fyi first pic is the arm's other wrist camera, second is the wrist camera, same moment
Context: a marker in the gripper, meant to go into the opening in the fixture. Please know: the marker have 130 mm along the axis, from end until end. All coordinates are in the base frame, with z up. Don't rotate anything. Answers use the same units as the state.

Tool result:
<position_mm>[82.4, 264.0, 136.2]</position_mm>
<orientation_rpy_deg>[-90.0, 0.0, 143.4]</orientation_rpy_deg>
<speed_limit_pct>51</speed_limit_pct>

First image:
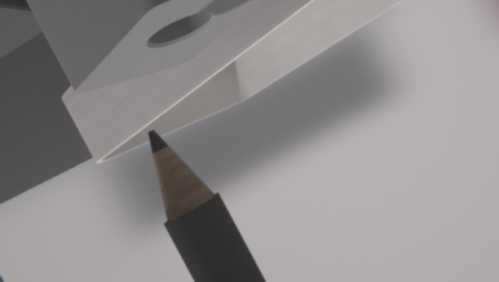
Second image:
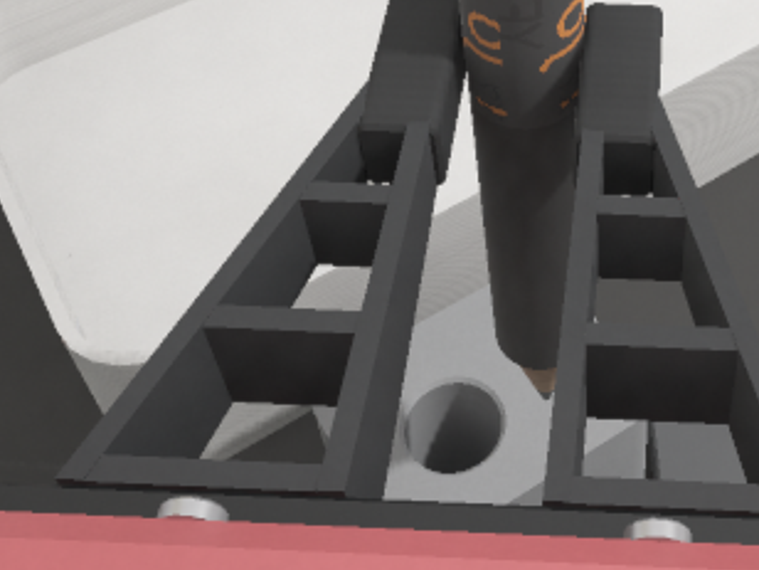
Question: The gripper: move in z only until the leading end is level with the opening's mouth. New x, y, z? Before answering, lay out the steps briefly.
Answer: Now at [82.4, 264.0, 136.2]
Move by [0.0, 0.0, -18.5]
x: 82.4 + 0.0 = 82.4
y: 264.0 + 0.0 = 264.0
z: 136.2 - 18.5 = 117.7
So: [82.4, 264.0, 117.7]
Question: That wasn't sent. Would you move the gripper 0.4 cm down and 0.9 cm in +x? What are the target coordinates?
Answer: [91.4, 264.0, 132.2]
